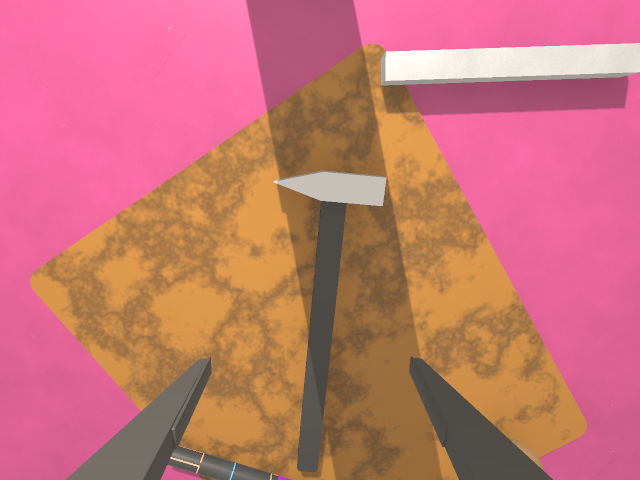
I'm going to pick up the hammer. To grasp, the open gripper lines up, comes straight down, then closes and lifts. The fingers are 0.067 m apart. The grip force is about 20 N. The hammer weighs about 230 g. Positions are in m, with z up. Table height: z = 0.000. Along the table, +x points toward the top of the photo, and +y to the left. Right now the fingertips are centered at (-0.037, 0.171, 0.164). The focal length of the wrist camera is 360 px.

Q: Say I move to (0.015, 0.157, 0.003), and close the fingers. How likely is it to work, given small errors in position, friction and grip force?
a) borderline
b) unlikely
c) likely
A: b
